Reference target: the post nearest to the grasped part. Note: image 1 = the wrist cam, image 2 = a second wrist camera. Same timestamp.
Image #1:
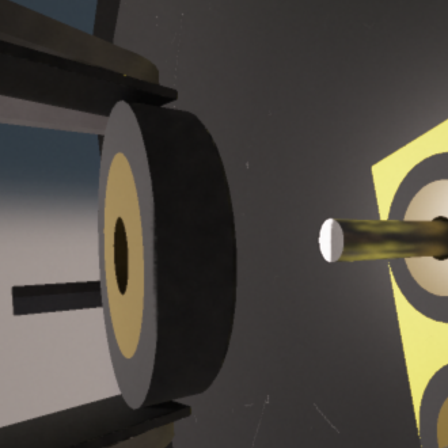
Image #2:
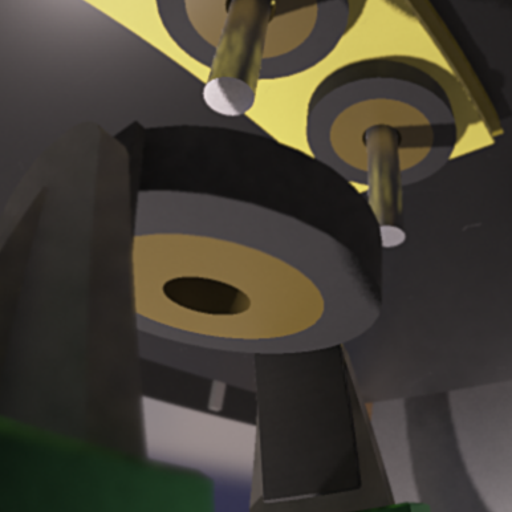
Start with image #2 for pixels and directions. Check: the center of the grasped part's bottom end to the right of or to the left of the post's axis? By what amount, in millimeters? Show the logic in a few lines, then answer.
Leading end at (218, 237), post at (229, 96)
Gap along the axis ≈ 29.3 mm
Pushed straight on, it lands at (246, 98)
Its miss has a component of 16.7 px to the right
Scale that way ≈ 5.77 px/mm
Offset = 16.7 / 5.77 = 2.9 mm
Answer: right, 2.9 mm
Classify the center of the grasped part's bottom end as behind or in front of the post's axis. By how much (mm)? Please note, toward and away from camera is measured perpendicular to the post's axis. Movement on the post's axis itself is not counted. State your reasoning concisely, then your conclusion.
Image #2: leading end at (218, 237), post at (229, 96)
Image #1: leading end at (185, 253), post at (331, 240)
Let g be the gap along the axis, d the offset away from image #2's camera, and s the offset to the right in image #2
s ≈ 2.9 mm
In image #2 it looks 18.9 mm out along the axis: 0.66 g + 0.75 d - 0.02 s = 18.9
In image #1 it looks 1.6 mm across the axis (down is positive): 0.74 d + 0.67 s = 1.6
Solving: g = 29.3 mm, d = -0.5 mm
Answer: in front, 0.5 mm
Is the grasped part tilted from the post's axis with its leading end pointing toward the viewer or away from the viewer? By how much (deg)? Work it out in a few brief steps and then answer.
Leading end at (218, 237)
10 mm back along its center line: (204, 304)
If it were straight, that would be at (204, 304)
The difference has a component of 0.0 px toward the viewer
At about 2.96 px/mm, that's 0.0 / 2.96 = 0.0 mm
Its rear end leans asin(0.0 / 10) = 0° that way
Answer: 0°
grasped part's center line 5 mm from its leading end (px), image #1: (151, 254)
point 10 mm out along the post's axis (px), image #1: (287, 241)
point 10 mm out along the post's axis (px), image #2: (220, 135)
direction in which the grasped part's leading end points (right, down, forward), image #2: [0.19, -0.91, 0.37]
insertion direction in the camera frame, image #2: [0.19, -0.91, 0.37]
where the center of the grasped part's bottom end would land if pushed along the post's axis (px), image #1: (338, 248)
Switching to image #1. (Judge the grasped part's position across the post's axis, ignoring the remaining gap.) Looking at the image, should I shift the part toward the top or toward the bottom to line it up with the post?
Shift it toward the top of the image.
